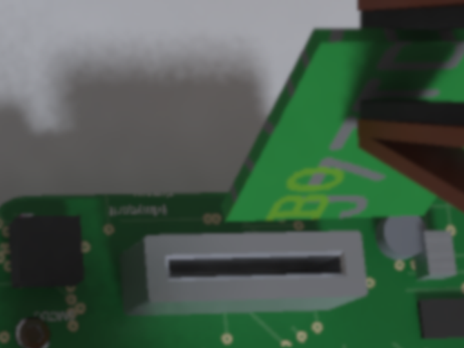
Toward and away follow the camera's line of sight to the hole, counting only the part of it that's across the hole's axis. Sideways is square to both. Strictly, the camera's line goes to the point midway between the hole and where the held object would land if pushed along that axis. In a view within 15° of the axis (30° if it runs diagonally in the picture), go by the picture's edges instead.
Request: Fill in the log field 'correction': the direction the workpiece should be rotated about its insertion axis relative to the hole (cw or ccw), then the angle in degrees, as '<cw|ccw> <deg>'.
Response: cw 2
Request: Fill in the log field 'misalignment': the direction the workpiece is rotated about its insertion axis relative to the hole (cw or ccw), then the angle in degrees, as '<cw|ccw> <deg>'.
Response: ccw 2
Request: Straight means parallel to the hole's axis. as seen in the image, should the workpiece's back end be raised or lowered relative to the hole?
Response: it should be lowered.
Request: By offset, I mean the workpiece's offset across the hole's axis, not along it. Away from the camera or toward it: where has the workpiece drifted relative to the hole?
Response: Toward it
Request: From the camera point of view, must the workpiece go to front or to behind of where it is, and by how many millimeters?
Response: To behind, 5.0 mm
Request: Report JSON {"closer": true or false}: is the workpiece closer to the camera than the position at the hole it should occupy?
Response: {"closer": true}
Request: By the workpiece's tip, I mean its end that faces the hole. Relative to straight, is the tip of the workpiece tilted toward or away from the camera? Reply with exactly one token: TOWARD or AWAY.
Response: TOWARD
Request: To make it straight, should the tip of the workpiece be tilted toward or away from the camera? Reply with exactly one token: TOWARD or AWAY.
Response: AWAY
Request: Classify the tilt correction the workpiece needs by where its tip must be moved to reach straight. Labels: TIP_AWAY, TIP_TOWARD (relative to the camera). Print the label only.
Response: TIP_AWAY
